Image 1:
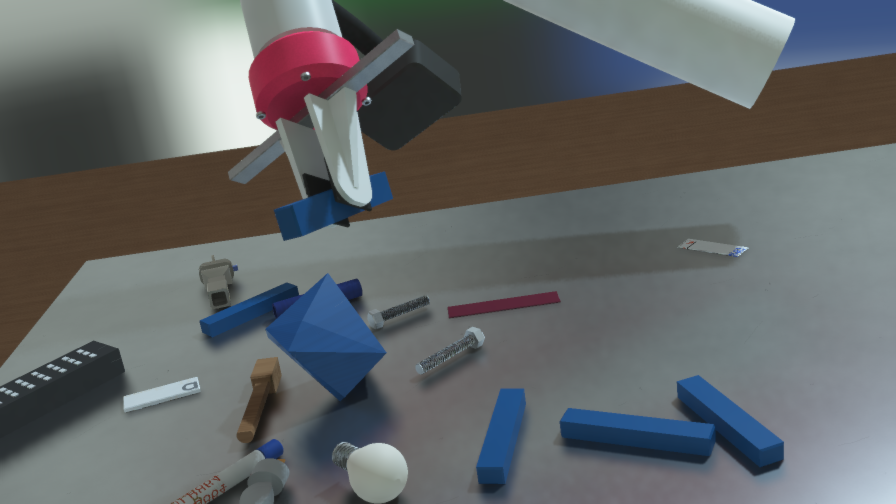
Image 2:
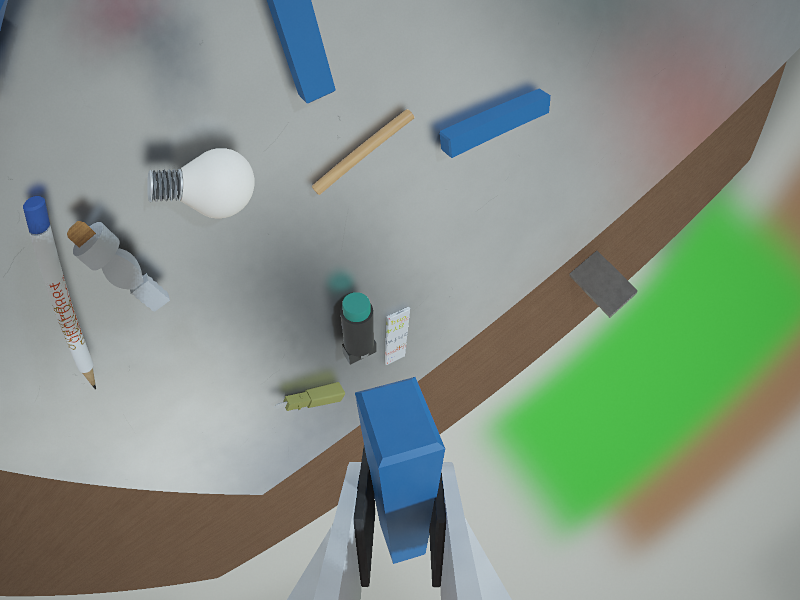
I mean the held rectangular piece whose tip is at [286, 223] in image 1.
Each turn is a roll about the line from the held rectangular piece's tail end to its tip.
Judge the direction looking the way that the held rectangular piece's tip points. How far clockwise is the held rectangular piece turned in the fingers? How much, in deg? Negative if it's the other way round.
-18
